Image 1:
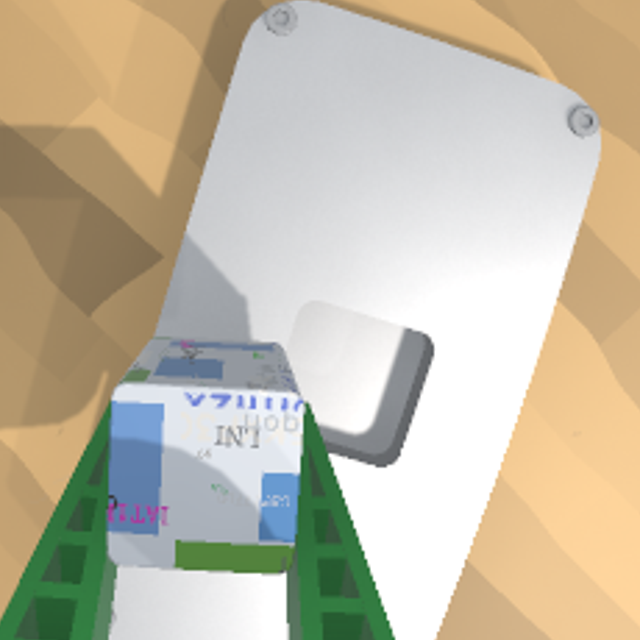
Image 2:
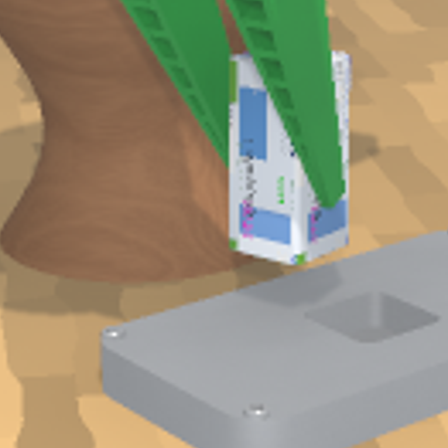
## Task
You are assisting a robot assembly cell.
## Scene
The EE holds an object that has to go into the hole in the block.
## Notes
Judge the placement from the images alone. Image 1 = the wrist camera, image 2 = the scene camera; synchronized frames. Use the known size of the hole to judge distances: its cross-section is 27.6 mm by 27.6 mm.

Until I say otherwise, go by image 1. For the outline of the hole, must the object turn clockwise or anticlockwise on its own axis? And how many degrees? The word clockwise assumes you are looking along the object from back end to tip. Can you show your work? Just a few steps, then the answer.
Across its tip, its midline runs from [145, 403] to [281, 410]
Matched to the hole, that would run from [147, 387] to [278, 426]
So it's rolled about 14° anticlockwise
=> Clockwise, 14°
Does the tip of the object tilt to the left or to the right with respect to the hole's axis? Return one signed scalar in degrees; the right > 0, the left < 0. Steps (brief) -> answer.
Tip at [213, 407]
50 mm back along its center line: [204, 475]
If it were straight, that would be at [206, 486]
The difference has a component of 2.5 px to the left
At about 7.77 px/mm, that's 2.5 / 7.77 = 0.3 mm
Its back end leans asin(0.3 / 50) = 0° that way
=> 0
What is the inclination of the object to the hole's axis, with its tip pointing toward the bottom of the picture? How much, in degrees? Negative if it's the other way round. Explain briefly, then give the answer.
Tip at [213, 407]
50 mm back along its center line: [204, 475]
If it were straight, that would be at [206, 486]
The difference has a component of 10.9 px toward the top of the picture
At about 7.45 px/mm, that's 10.9 / 7.45 = 1.5 mm
Its back end leans asin(1.5 / 50) = 2° that way, so its tip points toward the bottom of the picture
=> +2
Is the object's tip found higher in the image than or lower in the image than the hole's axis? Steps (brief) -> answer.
Tip at [213, 407], hole at [350, 385]
Gap along the axis ≈ 14.9 mm
Pushed straight in, it lands at [214, 390]
Its miss has a component of 5.5 px toward the bottom of the picture
Scale that way ≈ 5.17 px/mm
Offset = 5.5 / 5.17 = 1.1 mm
=> Lower
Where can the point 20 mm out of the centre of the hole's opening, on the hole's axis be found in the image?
[363, 407]
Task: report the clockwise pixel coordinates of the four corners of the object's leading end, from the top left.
[147, 335], [285, 342], [277, 476], [142, 469]
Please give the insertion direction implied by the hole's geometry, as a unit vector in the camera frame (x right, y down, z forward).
[0.01, -0.13, 0.99]
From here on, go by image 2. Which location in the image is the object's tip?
[289, 246]
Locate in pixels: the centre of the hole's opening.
[372, 316]
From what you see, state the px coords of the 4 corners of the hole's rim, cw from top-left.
[298, 314], [377, 289], [446, 319], [366, 345]
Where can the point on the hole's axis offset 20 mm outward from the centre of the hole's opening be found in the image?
[372, 245]
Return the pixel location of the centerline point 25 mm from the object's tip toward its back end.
[289, 157]
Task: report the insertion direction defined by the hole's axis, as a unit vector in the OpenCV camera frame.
[0.01, 0.98, 0.18]
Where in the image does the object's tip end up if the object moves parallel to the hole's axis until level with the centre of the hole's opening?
[289, 298]
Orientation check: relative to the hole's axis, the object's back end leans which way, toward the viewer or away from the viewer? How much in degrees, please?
Away, 2°
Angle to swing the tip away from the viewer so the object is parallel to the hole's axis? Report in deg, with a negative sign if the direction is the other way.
+2
